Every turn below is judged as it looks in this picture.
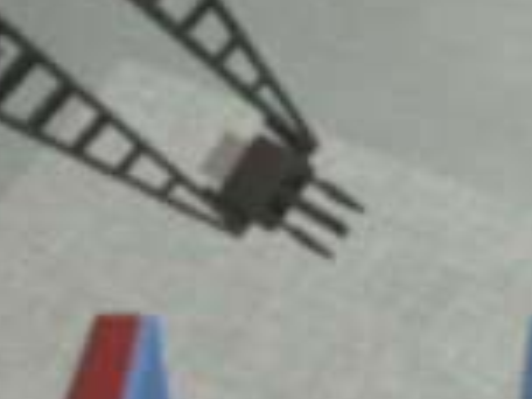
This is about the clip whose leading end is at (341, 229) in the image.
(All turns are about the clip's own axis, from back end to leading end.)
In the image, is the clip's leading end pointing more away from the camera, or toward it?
Toward
